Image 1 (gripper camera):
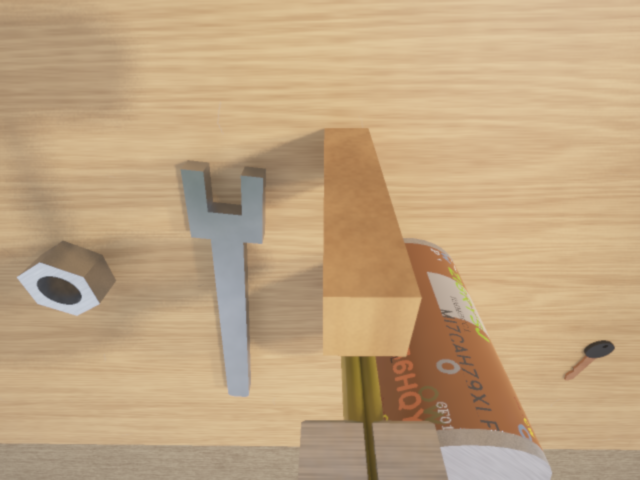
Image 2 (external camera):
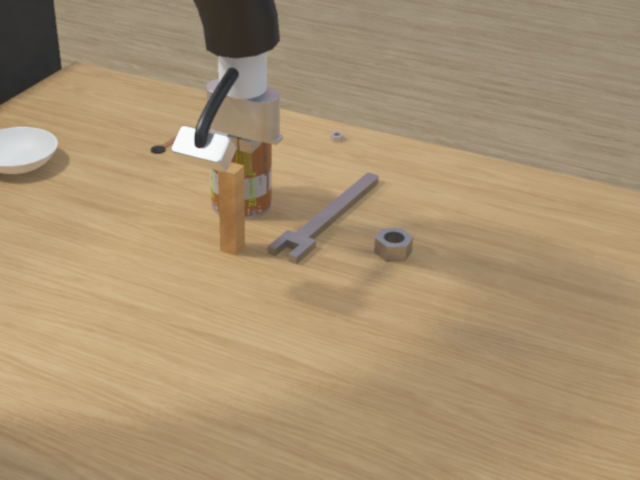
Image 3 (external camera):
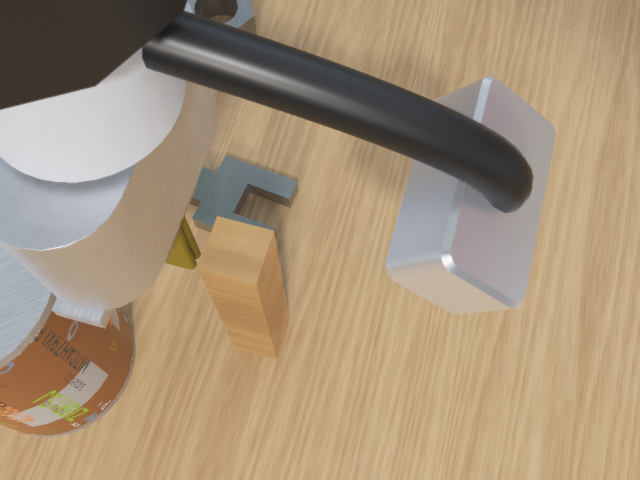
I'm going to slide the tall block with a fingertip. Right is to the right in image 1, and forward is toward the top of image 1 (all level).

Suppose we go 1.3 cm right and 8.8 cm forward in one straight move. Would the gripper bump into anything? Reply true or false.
true
